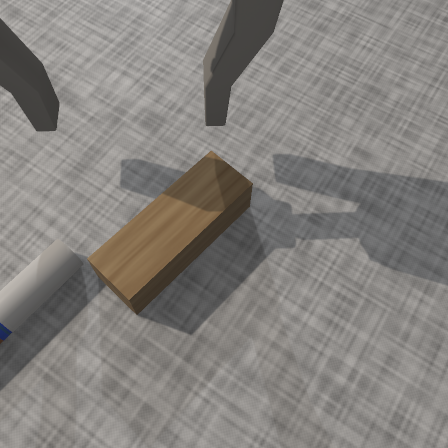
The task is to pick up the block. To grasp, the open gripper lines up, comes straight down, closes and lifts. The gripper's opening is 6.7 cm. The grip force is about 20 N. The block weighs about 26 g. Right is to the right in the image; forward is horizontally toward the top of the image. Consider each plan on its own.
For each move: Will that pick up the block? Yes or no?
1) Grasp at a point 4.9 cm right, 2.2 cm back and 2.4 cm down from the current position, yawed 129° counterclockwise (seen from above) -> Yes
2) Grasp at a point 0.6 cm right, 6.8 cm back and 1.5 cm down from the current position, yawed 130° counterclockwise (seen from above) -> Yes
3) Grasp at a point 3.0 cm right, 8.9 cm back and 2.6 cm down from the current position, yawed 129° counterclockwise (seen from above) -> No
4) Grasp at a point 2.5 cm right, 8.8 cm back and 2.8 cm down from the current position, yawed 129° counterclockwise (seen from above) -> No
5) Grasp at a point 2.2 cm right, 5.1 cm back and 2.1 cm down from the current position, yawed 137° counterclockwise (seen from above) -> Yes
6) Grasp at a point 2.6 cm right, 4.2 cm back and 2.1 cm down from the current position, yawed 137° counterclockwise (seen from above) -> Yes
